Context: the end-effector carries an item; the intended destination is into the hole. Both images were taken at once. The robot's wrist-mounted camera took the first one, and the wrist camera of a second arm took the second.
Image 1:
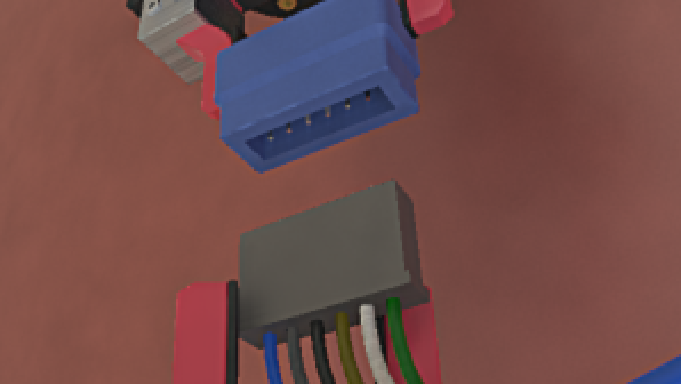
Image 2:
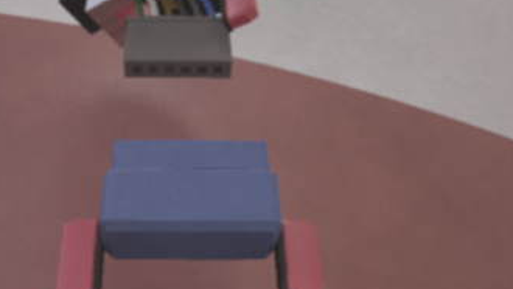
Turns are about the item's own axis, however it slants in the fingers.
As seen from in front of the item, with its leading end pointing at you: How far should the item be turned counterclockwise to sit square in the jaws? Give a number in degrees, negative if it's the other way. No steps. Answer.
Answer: 31.6
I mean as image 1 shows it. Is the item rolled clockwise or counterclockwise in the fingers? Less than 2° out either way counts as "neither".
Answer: Counterclockwise
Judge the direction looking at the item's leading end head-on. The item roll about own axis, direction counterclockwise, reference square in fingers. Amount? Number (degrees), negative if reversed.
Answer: -31.6
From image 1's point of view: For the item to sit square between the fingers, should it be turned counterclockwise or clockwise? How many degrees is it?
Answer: 31.6° clockwise
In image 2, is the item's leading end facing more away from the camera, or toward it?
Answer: Toward
